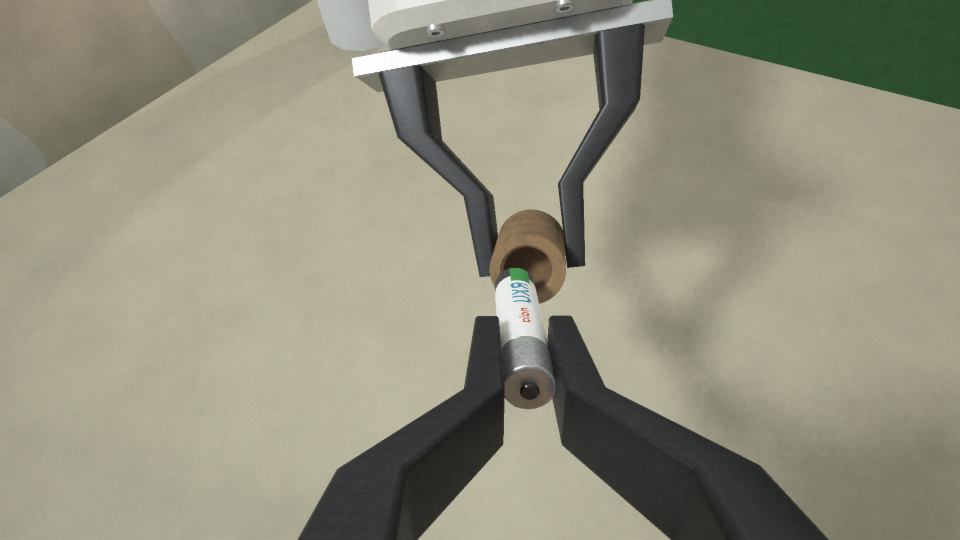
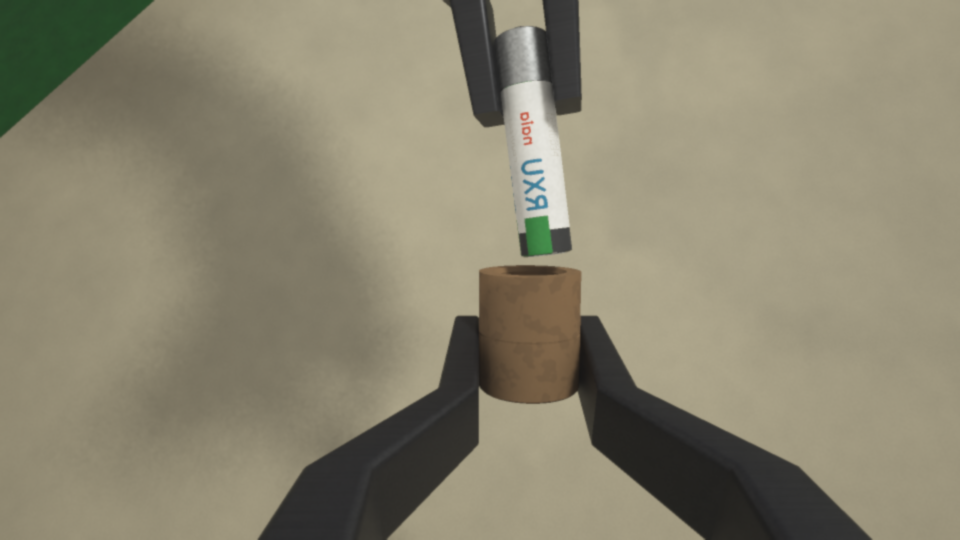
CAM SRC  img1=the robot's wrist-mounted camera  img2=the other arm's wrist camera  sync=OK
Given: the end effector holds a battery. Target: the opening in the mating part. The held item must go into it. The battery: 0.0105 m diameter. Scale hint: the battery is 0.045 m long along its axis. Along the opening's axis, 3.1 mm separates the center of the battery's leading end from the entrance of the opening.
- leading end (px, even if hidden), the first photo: (514, 285)
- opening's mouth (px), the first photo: (527, 270)
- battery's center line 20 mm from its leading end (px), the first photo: (520, 324)
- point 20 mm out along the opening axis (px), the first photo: (523, 303)
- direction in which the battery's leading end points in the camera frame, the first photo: [-0.01, -0.42, 0.91]
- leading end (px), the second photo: (546, 254)
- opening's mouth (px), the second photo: (529, 270)
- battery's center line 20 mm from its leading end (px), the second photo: (534, 156)
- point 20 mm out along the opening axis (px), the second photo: (530, 169)
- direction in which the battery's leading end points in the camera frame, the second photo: [0.13, 0.99, 0.05]
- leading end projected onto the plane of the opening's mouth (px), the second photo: (546, 269)
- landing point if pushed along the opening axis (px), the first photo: (515, 280)

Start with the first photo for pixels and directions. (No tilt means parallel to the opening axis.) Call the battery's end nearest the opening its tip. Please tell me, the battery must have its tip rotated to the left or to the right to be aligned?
To the right.

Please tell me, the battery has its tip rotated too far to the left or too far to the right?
Too far to the left.

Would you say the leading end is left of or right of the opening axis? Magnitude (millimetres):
2.8 mm left

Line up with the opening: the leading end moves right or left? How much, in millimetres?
2.8 mm right

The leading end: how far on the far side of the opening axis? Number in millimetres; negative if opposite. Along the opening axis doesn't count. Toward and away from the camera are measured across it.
3.3

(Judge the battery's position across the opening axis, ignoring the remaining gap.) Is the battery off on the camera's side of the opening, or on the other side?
the other side

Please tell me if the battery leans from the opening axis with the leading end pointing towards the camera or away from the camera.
towards

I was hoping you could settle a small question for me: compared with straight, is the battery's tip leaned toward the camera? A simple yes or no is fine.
Yes
